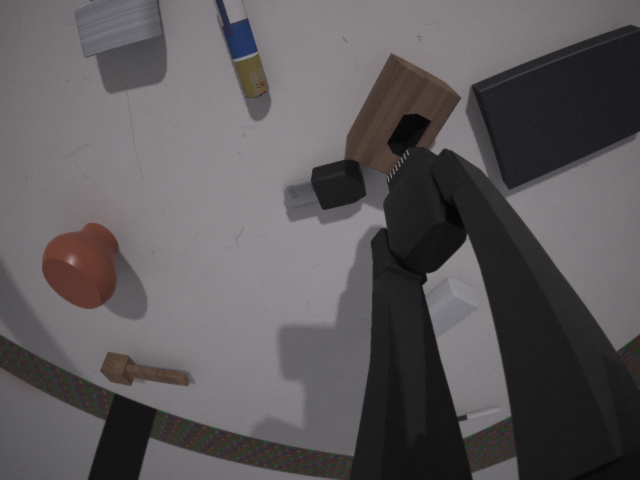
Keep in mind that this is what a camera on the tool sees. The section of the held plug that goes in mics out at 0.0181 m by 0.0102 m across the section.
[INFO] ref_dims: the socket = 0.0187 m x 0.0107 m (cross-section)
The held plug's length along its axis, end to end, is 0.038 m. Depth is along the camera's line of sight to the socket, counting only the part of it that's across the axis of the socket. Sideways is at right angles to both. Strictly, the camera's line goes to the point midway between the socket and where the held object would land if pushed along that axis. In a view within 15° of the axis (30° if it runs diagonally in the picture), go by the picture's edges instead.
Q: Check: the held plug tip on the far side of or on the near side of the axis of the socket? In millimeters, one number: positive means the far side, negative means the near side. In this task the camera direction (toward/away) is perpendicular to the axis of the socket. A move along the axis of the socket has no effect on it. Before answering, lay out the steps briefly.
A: Tip at (409, 169), socket at (407, 135)
Gap along the axis ≈ 23.6 mm
Pushed straight in, it lands at (399, 139)
Its miss has a component of 1.4 px to the far side
Scale that way ≈ 2.38 px/mm
Offset = 1.4 / 2.38 = 0.6 mm
Final answer: +0.6
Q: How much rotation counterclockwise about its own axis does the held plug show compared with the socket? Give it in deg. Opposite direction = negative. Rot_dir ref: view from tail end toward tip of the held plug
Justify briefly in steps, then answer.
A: Across its tip, its midline runs from (394, 190) to (426, 148)
Matched to the socket, that would run from (395, 190) to (424, 147)
So it's rolled about 4° clockwise
Final answer: -4
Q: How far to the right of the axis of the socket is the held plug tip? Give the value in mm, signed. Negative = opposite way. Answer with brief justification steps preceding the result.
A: Tip at (409, 169), socket at (407, 135)
Gap along the axis ≈ 23.6 mm
Pushed straight in, it lands at (399, 139)
Its miss has a component of 9.4 px left
Scale that way ≈ 2.61 px/mm
Offset = 9.4 / 2.61 = 3.6 mm
Final answer: -3.6
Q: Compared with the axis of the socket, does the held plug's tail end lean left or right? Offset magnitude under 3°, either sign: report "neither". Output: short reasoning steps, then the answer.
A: Tip at (409, 169)
30 mm back along its center line: (429, 228)
If it were straight, that would be at (429, 228)
The difference has a component of 0.0 px left
At about 3.91 px/mm, that's 0.0 / 3.91 = 0.0 mm
Its tail end leans asin(0.0 / 30) = 0° that way
Final answer: neither
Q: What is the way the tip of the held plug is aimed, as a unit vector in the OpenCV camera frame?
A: [0.04, -0.65, 0.76]
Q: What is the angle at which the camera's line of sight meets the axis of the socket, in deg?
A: 25°
